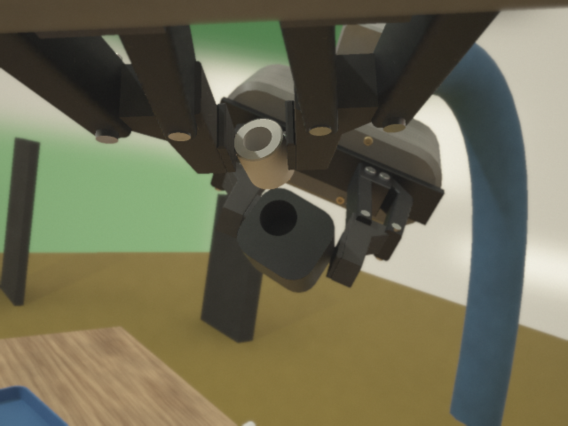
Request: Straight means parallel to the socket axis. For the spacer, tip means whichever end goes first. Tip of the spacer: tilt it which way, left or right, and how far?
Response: 5° to the left
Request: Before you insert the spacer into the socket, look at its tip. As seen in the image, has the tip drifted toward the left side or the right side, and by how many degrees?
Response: The right side, 5 degrees
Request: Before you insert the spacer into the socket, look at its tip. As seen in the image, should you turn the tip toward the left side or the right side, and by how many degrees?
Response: The left side, 5 degrees
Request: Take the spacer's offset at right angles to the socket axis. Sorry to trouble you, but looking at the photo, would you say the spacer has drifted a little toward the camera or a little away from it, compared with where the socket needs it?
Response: toward
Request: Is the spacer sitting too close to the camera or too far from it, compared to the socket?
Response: Too close
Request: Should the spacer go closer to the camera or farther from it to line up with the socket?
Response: Farther
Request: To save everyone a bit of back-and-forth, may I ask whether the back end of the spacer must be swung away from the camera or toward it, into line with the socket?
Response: Toward
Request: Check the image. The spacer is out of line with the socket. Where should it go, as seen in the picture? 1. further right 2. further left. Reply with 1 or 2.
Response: 2
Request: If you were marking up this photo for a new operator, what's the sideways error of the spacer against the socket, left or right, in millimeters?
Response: Right, 3.1 mm
